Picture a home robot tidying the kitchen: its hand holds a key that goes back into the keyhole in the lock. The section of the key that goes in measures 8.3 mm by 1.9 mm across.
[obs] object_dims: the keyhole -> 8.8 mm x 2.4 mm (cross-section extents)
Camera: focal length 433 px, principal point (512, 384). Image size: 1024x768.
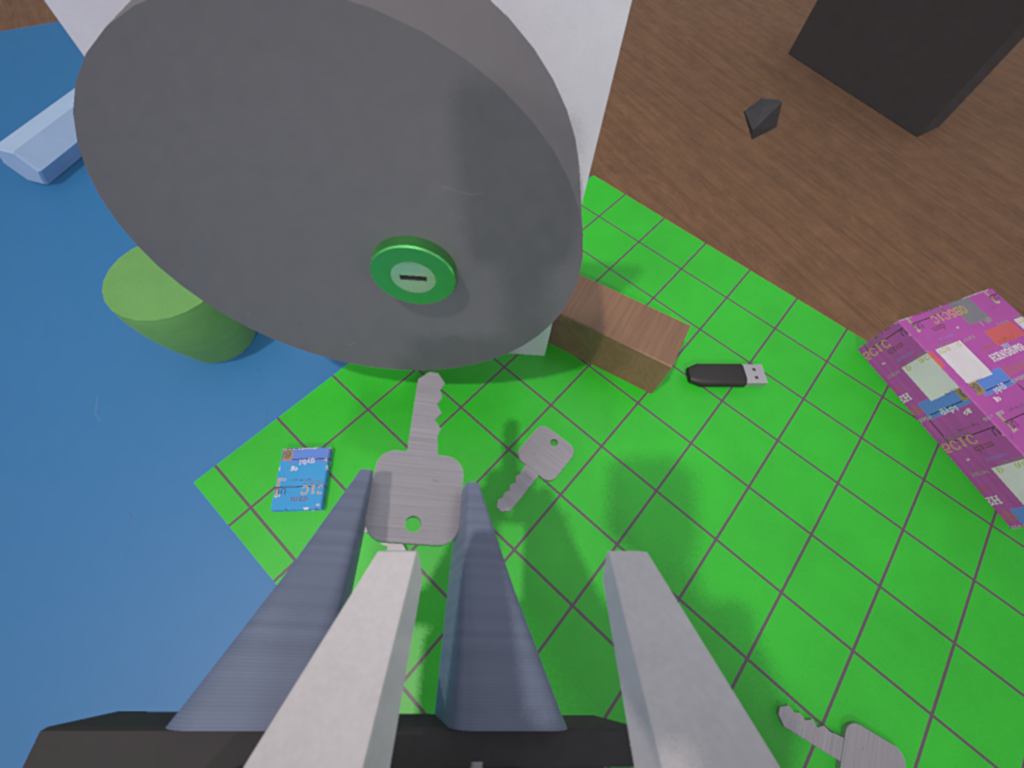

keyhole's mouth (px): (413, 278)
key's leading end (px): (433, 374)
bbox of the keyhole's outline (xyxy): [399, 274, 427, 281]
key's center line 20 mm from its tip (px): (424, 437)
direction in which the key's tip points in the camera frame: [0.04, -0.88, 0.47]
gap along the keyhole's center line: 32.6 mm
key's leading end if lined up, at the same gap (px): (397, 364)
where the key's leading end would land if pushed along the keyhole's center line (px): (445, 288)
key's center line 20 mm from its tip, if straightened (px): (424, 437)

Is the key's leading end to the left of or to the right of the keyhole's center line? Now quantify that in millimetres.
10.6 mm right

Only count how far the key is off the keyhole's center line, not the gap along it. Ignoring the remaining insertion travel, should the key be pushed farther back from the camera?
No.

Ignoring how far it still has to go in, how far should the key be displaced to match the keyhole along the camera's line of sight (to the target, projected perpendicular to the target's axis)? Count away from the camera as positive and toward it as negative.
-2.1 mm

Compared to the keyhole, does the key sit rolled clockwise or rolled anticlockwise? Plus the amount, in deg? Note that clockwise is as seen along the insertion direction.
12 degrees clockwise
